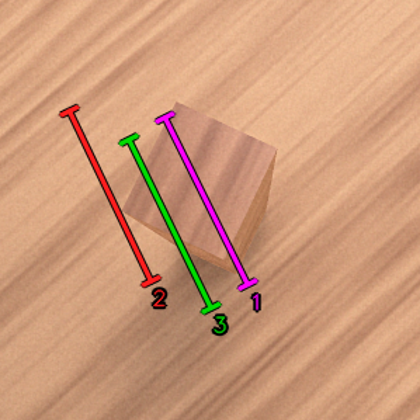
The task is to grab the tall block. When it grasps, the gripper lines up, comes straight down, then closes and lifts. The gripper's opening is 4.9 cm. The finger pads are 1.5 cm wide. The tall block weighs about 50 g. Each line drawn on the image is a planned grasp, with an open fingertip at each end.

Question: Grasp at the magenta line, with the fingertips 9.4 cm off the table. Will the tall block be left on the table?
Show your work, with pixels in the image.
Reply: Open fingertips: (164, 117) and (247, 284)
Way in: clear.
The fingers overlap it by 3.1 cm from their tips.
Width at the pads: 3.5 cm
Once gripped, the pads press on it head-on.
Weight: about 50 g
Center of mass: (213, 210), 0.1 cm horizontally from the middle of where it's gripped
The pads can hold that.
Answer: No
